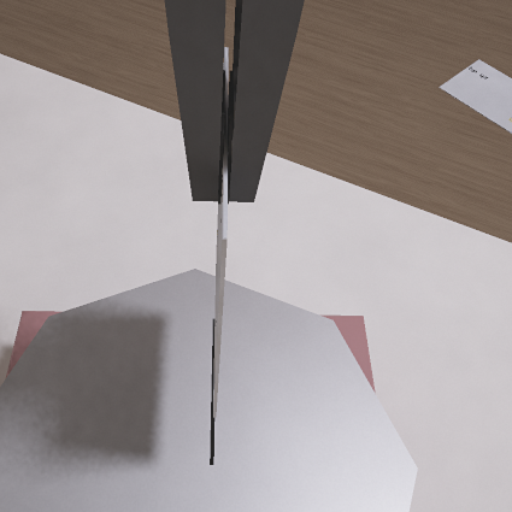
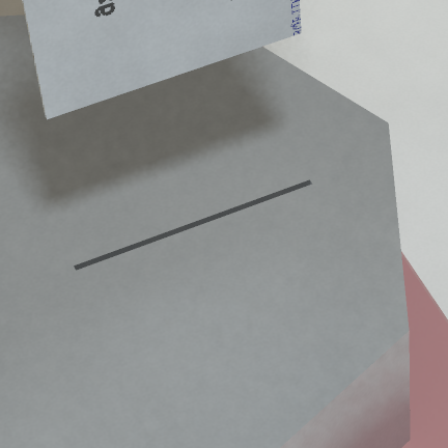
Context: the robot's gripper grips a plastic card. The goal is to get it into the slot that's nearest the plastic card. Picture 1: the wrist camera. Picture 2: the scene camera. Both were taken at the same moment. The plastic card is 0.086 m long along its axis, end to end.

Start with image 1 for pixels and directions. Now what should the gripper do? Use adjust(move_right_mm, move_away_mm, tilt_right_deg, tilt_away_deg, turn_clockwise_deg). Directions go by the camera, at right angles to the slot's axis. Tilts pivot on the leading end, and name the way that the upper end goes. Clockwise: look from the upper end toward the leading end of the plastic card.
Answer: adjust(0.0, 0.0, 0, 0, 0)
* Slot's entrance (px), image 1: (213, 386)
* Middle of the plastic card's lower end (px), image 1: (216, 329)
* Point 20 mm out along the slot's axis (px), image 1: (214, 362)
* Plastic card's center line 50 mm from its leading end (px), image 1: (220, 234)
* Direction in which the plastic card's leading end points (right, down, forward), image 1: [-0.06, 0.64, 0.76]
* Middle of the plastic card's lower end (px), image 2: (176, 74)
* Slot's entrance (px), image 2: (195, 224)
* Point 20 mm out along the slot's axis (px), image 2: (186, 158)
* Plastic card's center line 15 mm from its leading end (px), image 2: (168, 17)
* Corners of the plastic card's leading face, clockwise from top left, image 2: (52, 115), (293, 33), (295, 36), (53, 118)
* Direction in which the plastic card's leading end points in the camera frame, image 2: [-0.01, 0.65, 0.76]
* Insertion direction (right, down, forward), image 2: [-0.01, 0.65, 0.76]
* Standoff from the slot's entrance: 43.8 mm
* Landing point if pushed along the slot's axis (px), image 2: (195, 224)
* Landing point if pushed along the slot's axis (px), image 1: (213, 386)
